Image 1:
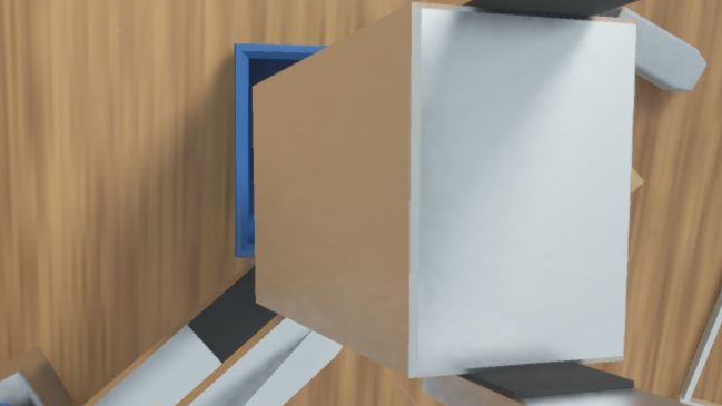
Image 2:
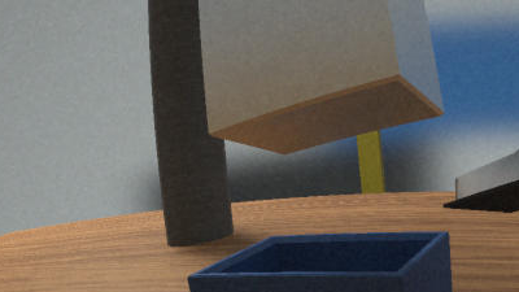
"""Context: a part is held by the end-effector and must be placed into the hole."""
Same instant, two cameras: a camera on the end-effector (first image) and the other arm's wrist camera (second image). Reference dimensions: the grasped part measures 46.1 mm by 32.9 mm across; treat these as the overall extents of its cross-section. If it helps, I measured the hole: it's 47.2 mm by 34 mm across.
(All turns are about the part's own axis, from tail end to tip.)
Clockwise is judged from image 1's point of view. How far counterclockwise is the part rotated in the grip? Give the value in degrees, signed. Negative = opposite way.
0
